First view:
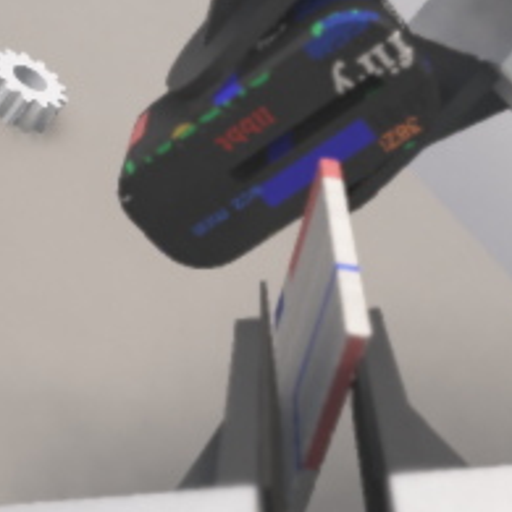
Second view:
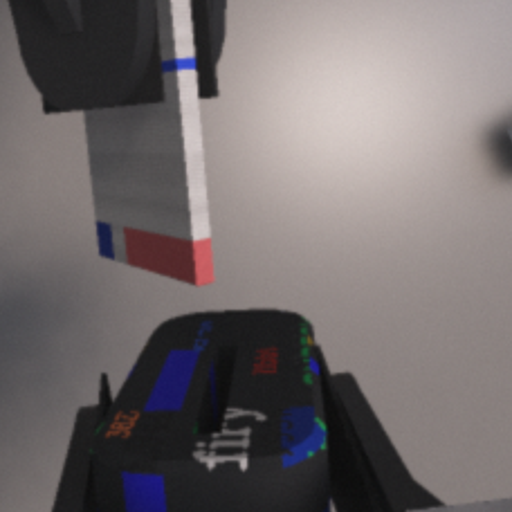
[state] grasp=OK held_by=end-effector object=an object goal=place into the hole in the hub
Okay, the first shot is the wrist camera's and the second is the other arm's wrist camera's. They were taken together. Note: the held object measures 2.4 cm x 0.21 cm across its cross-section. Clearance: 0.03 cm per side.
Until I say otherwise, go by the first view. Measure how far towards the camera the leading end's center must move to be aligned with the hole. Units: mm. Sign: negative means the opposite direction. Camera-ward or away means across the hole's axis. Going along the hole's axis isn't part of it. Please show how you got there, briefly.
The first view: leading end at [304, 240], hole at [305, 129]
The second view: leading end at [150, 268], hole at [219, 382]
Let g be the gap along the axis, d the offset away from the first view's camera, and s the offset to the right in the first view
s ≈ -1.7 mm
In the first view it looks 14.0 mm out along the axis: 0.44 g + 0.9 d + 0.01 s = 14.0
In the second view it looks 13.5 mm out along the axis: 0.93 g + 0.23 d - 0.29 s = 13.5
Solving: g = 11.5 mm, d = 9.9 mm
Answer: +9.9
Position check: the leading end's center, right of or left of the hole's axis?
Left
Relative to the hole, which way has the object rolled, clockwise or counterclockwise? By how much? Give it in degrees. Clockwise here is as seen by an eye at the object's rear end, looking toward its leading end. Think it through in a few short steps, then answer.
Across its leading end, its midline runs from [296, 238] to [312, 242]
Matched to the hole, that would run from [299, 234] to [309, 245]
So it's rolled about 39° counterclockwise
Answer: 39° counterclockwise
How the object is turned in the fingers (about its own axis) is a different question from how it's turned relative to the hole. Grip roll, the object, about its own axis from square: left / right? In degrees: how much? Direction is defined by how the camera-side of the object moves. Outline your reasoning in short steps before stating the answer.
Across its leading end, its midline runs from [296, 238] to [312, 242]
Square in the fingers, that would run from [296, 241] to [312, 239]
So it's rolled about 19° right
Answer: 19° right
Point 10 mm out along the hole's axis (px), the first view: [309, 164]
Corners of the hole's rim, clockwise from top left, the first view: [227, 171], [374, 70], [386, 85], [239, 185]
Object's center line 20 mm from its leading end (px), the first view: [314, 346]
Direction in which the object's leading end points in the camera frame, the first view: [-0.02, -0.41, 0.91]
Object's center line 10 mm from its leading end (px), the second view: [141, 183]
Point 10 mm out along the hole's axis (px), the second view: [211, 292]
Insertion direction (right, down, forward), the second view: [0.09, 0.99, 0.14]
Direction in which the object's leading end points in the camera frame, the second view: [0.09, 0.99, 0.14]
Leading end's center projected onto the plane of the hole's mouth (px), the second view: [159, 363]
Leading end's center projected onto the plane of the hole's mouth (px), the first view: [299, 193]
